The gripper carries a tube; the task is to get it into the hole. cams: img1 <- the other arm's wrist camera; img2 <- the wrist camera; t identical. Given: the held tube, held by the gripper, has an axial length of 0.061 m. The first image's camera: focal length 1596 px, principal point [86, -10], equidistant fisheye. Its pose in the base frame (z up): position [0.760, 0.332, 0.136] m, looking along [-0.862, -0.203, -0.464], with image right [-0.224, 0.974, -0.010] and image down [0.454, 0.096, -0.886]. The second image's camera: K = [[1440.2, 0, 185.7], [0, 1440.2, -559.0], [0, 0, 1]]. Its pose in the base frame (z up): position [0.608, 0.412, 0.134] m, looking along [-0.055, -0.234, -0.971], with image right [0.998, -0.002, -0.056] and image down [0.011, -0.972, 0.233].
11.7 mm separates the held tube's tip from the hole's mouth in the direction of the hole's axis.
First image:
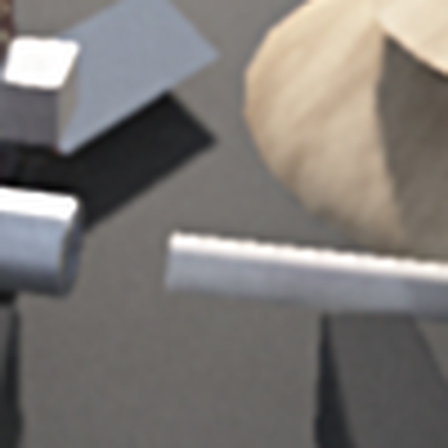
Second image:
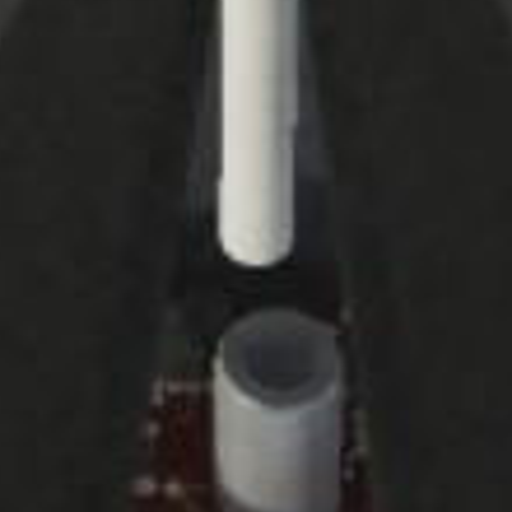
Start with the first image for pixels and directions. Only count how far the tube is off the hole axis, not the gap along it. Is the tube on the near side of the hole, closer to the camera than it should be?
No
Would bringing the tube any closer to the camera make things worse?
No
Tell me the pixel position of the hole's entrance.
[73, 249]
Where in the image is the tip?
[171, 263]
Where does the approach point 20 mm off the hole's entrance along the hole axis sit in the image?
[237, 270]
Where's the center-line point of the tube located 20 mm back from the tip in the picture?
[335, 282]
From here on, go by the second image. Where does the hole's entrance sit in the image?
[280, 356]
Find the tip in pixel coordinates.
[257, 237]
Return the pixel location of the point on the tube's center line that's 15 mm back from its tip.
[258, 100]
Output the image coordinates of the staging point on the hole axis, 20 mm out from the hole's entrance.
[283, 177]
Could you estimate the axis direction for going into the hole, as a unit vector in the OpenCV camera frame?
[0.00, 0.97, 0.23]
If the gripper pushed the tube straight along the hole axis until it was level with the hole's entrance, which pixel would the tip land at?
[256, 338]
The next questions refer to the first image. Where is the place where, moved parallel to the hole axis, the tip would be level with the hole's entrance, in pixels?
[77, 251]
